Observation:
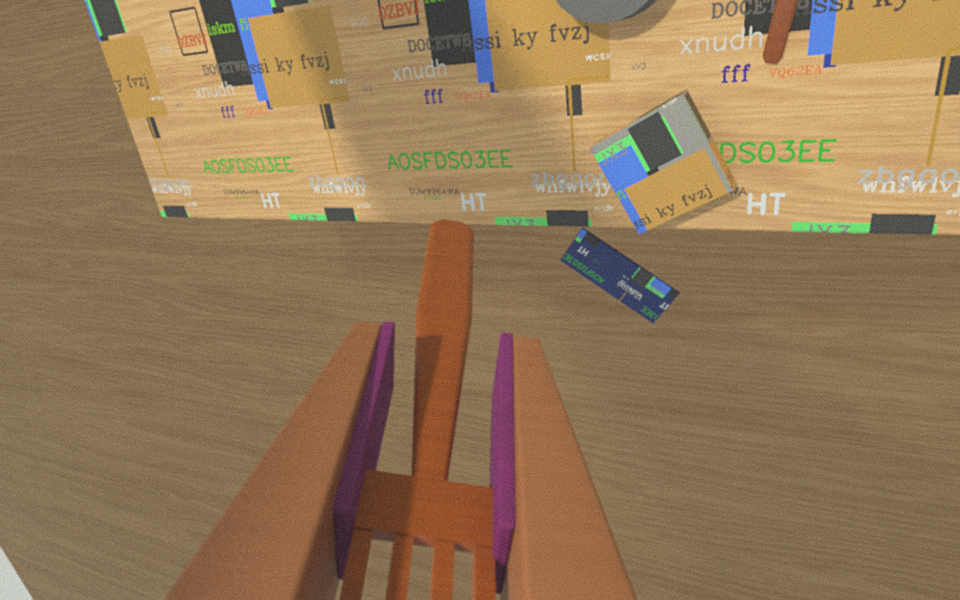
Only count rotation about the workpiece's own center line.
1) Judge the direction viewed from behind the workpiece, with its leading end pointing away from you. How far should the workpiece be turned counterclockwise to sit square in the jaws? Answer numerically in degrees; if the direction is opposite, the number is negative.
6

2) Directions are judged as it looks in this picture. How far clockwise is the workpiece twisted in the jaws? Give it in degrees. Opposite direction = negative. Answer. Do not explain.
6

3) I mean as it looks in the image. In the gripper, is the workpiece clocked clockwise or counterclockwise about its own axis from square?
Clockwise
